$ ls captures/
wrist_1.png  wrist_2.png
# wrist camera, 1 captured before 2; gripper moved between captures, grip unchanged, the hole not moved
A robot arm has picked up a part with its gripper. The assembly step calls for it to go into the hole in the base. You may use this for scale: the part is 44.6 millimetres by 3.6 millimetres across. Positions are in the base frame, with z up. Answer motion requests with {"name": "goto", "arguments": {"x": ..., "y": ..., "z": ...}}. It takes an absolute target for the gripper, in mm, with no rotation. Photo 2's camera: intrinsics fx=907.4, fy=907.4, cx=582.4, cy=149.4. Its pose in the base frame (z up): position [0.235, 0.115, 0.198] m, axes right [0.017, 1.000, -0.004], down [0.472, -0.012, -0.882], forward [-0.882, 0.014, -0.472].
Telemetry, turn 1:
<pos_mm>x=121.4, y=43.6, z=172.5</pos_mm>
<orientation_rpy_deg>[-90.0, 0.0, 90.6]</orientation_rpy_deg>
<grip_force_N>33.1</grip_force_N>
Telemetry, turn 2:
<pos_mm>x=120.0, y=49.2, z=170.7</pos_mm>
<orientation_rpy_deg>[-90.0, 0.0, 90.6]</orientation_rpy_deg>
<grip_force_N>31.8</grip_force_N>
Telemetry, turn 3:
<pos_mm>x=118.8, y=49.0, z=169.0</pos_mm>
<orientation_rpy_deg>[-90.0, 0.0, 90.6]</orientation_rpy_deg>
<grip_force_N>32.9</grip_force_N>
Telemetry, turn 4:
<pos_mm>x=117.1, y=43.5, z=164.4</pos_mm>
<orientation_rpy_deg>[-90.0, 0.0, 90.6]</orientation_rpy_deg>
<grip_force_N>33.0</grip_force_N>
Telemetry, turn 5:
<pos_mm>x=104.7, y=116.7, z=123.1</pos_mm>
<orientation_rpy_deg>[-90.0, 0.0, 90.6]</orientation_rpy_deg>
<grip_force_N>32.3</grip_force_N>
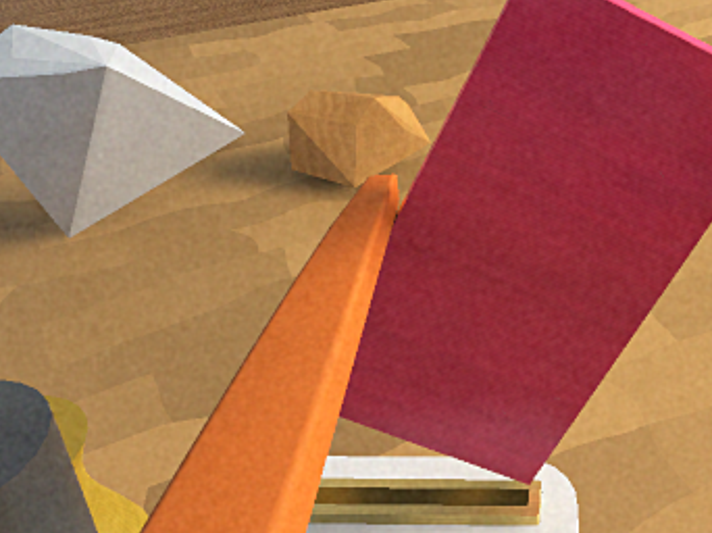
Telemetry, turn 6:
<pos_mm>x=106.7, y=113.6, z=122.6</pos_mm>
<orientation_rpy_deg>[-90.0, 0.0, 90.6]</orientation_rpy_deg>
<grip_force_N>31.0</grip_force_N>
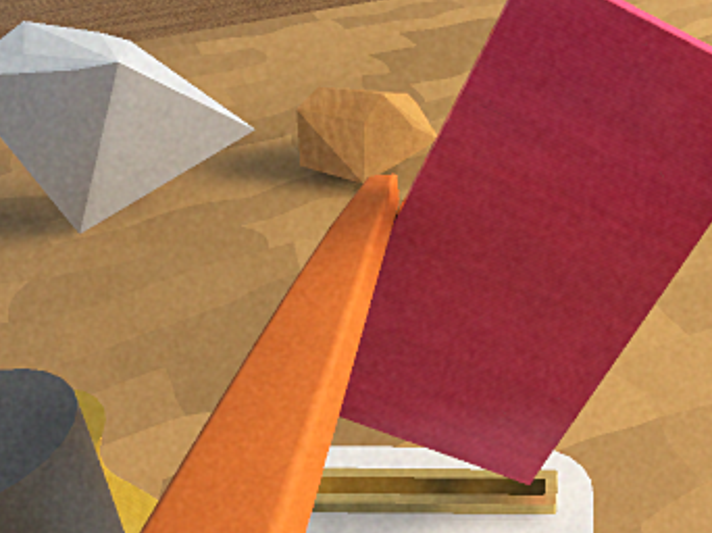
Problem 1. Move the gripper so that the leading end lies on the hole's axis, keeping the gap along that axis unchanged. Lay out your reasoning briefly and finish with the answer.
Now at x=106.7, y=113.6, z=122.6
Move by x=0.0, y=0.1, z=0.0
x: 106.7 + 0.0 = 106.7
y: 113.6 + 0.1 = 113.7
z: 122.6 + 0.0 = 122.6
Answer: {"name": "goto", "arguments": {"x": 106.7, "y": 113.7, "z": 122.6}}
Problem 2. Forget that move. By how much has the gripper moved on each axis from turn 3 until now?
x=-12.1, y=64.6, z=-46.4
